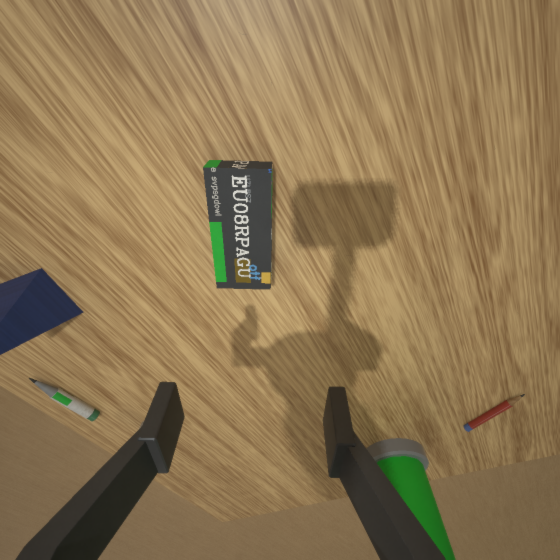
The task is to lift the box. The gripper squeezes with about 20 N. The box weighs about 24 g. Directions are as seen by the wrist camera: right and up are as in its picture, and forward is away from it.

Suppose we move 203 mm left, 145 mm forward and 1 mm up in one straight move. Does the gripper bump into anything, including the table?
Yes.

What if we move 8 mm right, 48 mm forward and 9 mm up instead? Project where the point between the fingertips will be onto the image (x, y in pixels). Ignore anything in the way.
(274, 355)

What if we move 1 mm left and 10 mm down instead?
(250, 425)
